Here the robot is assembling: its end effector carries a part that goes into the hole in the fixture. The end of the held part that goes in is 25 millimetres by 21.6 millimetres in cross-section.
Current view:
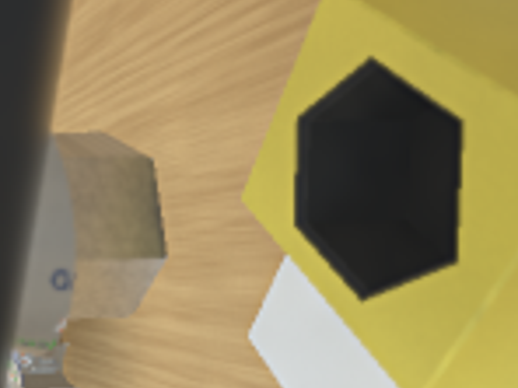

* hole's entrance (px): [366, 180]
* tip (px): [122, 221]
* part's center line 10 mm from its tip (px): [48, 223]
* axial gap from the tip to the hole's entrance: 20.2 mm
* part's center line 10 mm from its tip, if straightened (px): [47, 222]
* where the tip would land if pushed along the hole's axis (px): [273, 220]
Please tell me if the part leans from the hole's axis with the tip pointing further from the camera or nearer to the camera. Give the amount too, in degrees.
1° further
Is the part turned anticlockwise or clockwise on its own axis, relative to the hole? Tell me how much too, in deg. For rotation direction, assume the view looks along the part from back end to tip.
18° anticlockwise
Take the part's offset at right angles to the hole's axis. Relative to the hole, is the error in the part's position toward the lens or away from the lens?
Away from the lens
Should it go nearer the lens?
Yes
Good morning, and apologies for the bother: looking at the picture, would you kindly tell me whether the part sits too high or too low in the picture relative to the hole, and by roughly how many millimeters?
Too low, by 4.7 mm
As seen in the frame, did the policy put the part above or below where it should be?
Below
